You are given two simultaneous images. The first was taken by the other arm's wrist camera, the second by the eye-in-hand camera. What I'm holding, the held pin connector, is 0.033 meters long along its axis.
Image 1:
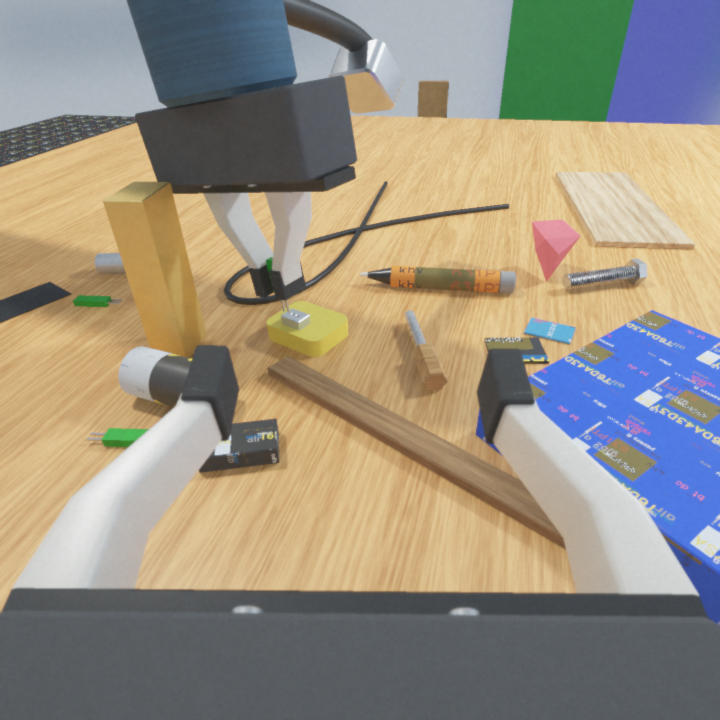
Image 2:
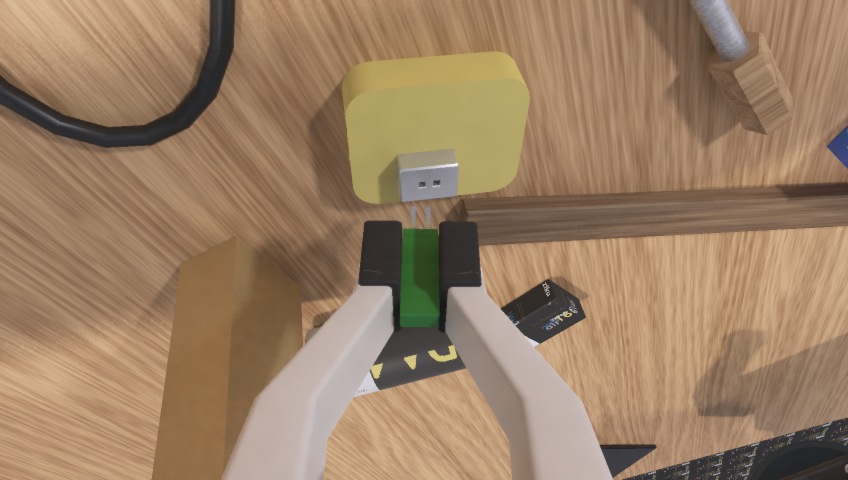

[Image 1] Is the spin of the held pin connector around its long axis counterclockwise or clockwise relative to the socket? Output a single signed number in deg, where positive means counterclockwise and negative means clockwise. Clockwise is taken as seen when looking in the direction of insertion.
0.0

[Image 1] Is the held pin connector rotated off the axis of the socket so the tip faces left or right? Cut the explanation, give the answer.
Right

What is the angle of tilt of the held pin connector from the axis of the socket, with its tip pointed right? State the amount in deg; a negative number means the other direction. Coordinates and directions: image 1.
+6.7

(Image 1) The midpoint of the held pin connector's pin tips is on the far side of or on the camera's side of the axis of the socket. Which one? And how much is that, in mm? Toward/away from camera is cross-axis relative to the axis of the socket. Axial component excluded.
Camera's side, 1 mm

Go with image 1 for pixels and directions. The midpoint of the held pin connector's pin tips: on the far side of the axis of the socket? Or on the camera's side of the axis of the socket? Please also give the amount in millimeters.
Camera's side, 1 mm

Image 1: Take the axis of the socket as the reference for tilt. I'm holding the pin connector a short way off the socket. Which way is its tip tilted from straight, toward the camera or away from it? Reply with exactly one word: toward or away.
toward

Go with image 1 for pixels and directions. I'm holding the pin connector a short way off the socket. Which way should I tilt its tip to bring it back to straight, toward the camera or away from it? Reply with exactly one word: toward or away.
away
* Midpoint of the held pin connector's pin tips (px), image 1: x=286, y=311
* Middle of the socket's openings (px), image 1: x=295, y=314
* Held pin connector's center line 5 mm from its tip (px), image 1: x=284, y=303
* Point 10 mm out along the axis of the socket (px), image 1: x=293, y=300
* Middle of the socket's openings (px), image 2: x=429, y=184
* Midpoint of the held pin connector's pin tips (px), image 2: x=420, y=208
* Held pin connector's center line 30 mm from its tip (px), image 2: x=419, y=311
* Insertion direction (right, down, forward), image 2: [-0.16, -0.74, 0.65]
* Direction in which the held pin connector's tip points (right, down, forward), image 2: [0.01, -0.75, 0.67]
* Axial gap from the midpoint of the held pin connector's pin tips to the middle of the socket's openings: 4 mm
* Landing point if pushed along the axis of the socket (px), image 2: x=418, y=197
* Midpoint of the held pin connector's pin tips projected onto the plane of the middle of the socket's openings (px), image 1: x=287, y=316

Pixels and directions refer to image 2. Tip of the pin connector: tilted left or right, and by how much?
Right by 9.5°

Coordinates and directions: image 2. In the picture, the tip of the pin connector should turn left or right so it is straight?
left
